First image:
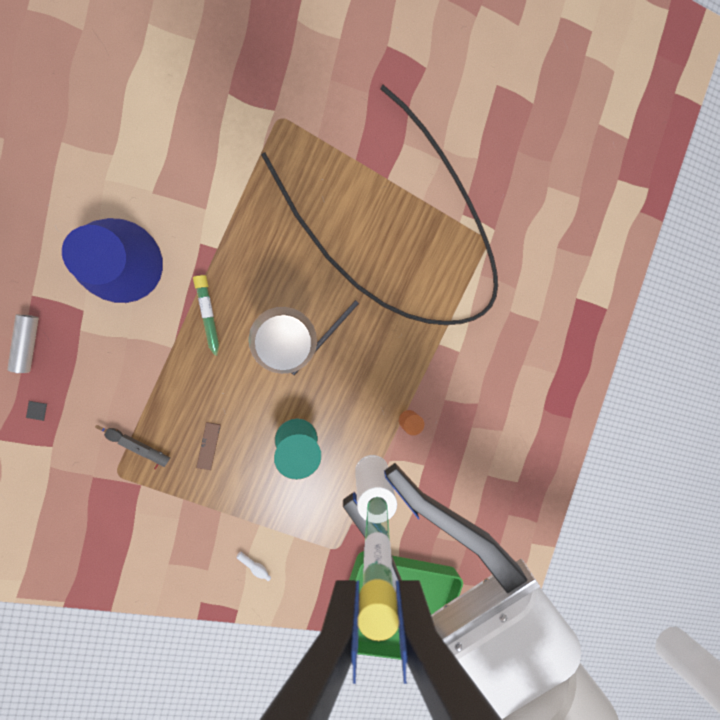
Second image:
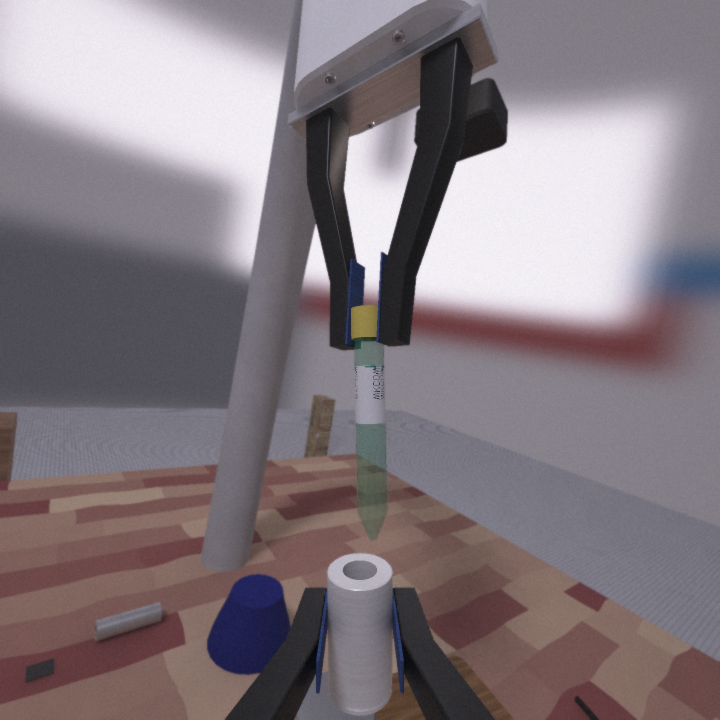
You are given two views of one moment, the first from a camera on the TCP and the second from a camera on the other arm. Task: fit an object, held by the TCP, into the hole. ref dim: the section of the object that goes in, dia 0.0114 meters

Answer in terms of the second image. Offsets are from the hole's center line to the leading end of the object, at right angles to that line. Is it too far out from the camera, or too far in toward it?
Too far out from the camera, 7.9 mm.

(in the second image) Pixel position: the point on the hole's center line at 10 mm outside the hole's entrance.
[359, 542]

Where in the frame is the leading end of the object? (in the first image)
[377, 498]

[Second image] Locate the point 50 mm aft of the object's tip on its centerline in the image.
[370, 405]

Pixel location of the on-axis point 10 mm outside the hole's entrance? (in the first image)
[378, 516]

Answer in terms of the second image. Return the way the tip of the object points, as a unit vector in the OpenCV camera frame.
[0.02, 1.00, -0.08]

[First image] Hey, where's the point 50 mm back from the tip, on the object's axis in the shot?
[377, 553]

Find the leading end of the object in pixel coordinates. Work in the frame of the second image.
[373, 538]

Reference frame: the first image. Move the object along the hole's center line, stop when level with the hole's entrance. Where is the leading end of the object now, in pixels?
[376, 491]

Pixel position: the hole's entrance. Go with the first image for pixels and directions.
[377, 505]

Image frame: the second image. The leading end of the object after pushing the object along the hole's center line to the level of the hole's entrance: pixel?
[373, 557]

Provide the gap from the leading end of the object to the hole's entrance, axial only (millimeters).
7.2 mm

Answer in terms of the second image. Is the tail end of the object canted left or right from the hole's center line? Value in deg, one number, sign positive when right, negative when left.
-1

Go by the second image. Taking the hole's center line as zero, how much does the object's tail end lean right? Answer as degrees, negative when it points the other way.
-1

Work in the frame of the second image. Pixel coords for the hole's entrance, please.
[359, 569]

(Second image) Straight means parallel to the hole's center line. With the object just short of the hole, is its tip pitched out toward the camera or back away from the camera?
Out toward the camera

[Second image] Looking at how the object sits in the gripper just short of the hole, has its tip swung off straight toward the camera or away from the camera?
Its tip has swung 6° toward the camera.

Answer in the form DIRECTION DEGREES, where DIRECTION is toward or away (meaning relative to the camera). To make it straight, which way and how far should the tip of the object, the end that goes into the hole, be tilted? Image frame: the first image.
toward 5

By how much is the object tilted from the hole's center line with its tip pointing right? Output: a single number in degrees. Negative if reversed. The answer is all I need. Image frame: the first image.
4

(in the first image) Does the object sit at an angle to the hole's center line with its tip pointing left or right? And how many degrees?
right, 4 degrees
